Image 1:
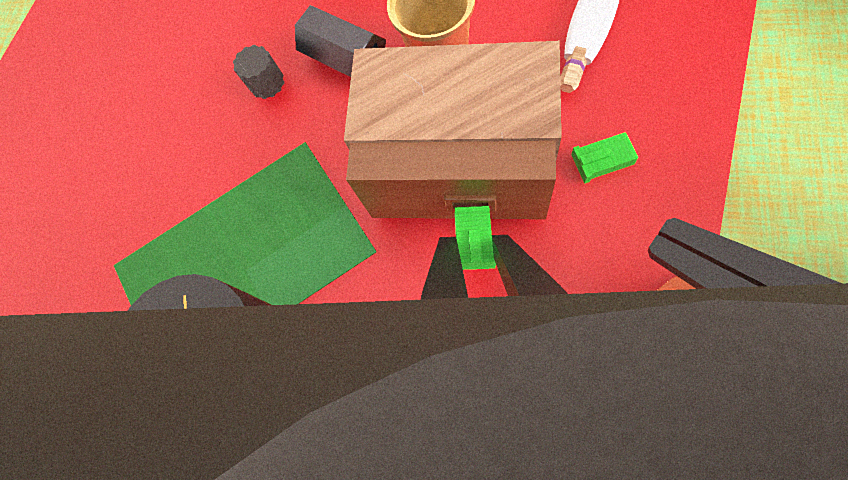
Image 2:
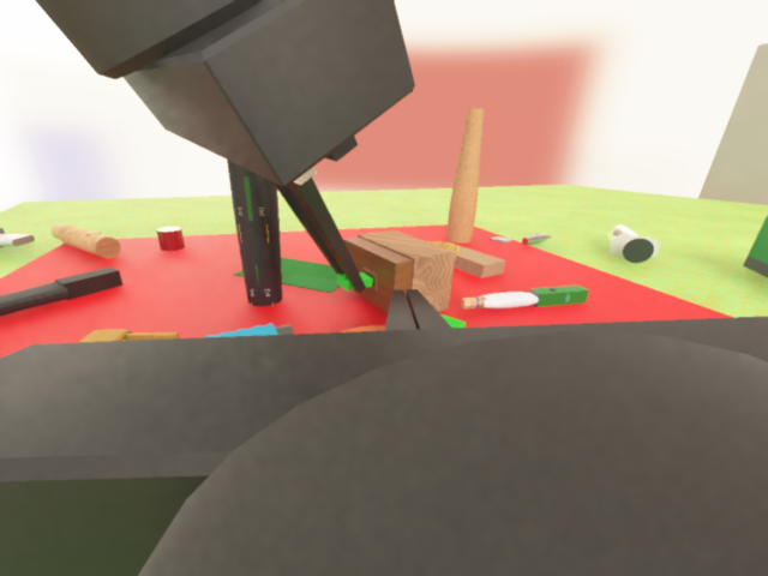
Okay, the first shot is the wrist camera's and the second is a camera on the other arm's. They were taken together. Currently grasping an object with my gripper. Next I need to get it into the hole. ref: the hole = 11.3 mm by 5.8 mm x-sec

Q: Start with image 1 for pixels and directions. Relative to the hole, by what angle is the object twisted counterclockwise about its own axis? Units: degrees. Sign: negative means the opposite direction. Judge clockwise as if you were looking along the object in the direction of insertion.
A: -6
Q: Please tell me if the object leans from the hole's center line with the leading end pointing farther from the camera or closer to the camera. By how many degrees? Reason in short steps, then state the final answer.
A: If it were straight, the object would be seen about 69° from end-on
It's seen about 63° from end-on
Its tail end leans 69 - 63 = 6° closer to the camera, so its leading end points farther from the camera
Answer: farther, 6 deg
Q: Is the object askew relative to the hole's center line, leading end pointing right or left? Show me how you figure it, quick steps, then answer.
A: Leading end at (471, 209)
10 mm back along its center line: (473, 239)
If it were straight, that would be at (470, 240)
The difference has a component of 3.1 px right
At about 3.29 px/mm, that's 3.1 / 3.29 = 0.9 mm
Its tail end leans asin(0.9 / 10) = 5° that way, so its leading end points left
Answer: left
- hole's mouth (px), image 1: (470, 205)
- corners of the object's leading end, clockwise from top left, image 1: (454, 206), (489, 205), (487, 212), (454, 214)
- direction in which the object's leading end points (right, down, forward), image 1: [-0.03, -0.91, 0.41]
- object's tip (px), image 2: (367, 279)
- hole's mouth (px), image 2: (369, 278)
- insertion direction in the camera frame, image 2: [0.84, -0.19, 0.51]
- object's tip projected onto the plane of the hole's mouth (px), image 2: (369, 278)
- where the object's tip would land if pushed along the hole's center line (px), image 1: (471, 205)
